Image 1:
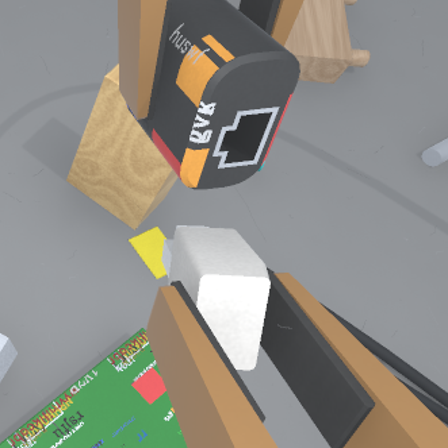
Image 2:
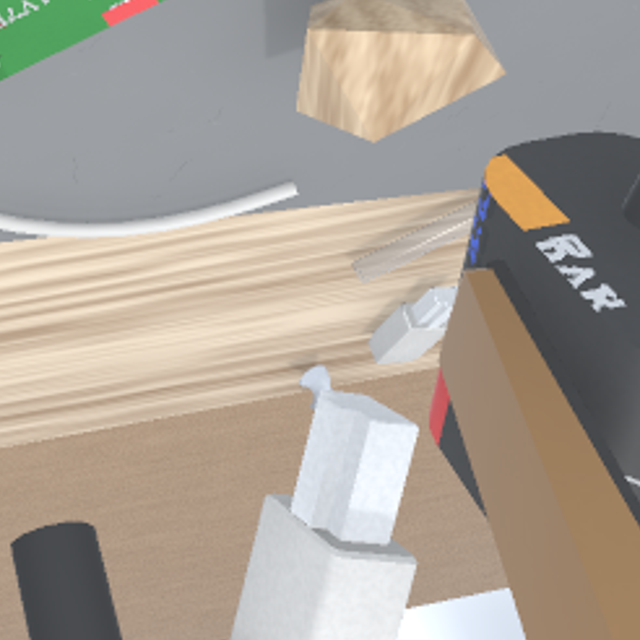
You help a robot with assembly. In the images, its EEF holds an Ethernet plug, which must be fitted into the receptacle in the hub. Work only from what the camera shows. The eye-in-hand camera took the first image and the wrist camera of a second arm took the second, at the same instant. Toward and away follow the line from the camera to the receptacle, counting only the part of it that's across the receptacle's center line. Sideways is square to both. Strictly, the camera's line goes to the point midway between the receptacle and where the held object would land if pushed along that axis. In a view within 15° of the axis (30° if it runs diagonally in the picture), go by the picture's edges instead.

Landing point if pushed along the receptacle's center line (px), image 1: [171, 225]
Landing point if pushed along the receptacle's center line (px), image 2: [379, 350]
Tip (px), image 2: [369, 406]
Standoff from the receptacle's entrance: 9.2 mm
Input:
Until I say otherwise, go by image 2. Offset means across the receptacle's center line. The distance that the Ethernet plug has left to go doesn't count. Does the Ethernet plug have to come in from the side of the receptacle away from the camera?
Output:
Yes
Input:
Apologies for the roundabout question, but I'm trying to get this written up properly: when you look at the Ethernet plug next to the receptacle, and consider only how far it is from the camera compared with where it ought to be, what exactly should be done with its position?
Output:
Move it closer to the camera
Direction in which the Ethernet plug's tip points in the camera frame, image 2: [0.20, -0.97, -0.15]
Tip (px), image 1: [188, 250]
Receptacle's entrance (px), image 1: [247, 138]
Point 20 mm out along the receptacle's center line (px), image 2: [533, 589]
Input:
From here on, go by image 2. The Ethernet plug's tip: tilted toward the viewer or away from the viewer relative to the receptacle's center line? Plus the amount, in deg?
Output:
33° away
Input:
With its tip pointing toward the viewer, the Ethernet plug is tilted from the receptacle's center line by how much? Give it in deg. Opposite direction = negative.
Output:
-33
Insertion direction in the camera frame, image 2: [-0.04, -0.78, -0.62]
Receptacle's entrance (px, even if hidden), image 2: [574, 470]
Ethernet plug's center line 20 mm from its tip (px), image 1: [204, 278]
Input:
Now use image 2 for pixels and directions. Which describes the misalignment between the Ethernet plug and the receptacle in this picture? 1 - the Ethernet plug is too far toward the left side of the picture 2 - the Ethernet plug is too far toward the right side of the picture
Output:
1
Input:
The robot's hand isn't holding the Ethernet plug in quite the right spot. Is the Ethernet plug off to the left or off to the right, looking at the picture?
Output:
It's off to the left.
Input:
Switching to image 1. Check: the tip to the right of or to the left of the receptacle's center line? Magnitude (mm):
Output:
22.8 mm left
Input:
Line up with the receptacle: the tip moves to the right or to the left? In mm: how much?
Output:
22.8 mm right
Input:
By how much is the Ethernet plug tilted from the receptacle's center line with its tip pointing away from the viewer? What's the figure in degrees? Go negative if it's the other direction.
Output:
33
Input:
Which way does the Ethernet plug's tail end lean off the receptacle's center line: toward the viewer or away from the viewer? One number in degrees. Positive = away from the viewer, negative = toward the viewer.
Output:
-33
